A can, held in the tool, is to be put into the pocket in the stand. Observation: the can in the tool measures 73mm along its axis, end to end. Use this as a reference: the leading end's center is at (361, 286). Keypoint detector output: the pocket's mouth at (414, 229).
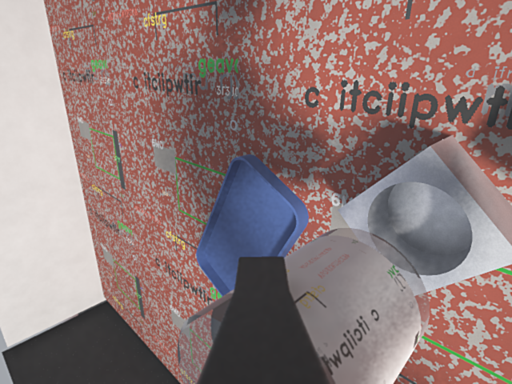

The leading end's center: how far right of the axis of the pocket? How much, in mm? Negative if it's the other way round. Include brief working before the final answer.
Leading end at (361, 286), pocket at (414, 229)
Gap along the axis ≈ 66.8 mm
Pushed straight in, it lands at (418, 231)
Its miss has a component of 4.4 px right
Scale that way ≈ 1.96 px/mm
Offset = 4.4 / 1.96 = 2.2 mm
Final answer: 2.2

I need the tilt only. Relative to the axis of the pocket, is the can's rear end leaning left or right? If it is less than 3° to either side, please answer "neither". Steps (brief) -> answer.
Leading end at (361, 286)
30 mm back along its center line: (321, 325)
If it were straight, that would be at (321, 325)
The difference has a component of 0.3 px left
At about 2.84 px/mm, that's 0.3 / 2.84 = 0.1 mm
Its rear end leans asin(0.1 / 30) = 0° that way
Final answer: neither

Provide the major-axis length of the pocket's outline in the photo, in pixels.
109 px

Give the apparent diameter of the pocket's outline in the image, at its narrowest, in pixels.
88 px

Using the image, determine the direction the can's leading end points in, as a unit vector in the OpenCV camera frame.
[0.69, -0.26, 0.67]

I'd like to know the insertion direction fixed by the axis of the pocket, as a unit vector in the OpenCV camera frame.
[0.69, -0.26, 0.67]
